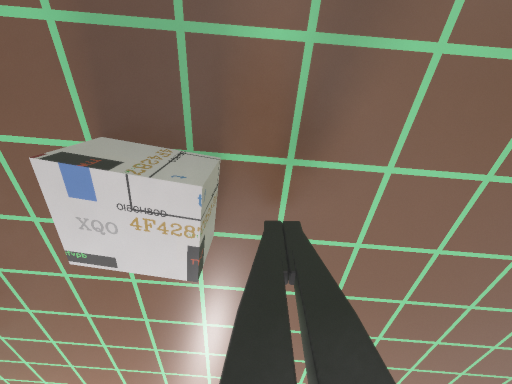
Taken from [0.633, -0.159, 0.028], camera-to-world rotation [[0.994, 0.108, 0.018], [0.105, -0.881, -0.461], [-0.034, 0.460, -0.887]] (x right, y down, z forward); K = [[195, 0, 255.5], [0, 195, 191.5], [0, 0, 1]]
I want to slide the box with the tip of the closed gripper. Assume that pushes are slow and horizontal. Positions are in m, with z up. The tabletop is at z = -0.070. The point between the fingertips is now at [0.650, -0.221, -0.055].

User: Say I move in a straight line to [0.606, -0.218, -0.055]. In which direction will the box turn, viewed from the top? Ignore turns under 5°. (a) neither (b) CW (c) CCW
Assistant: a

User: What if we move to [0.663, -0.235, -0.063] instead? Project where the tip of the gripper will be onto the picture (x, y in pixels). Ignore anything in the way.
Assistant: [298, 238]
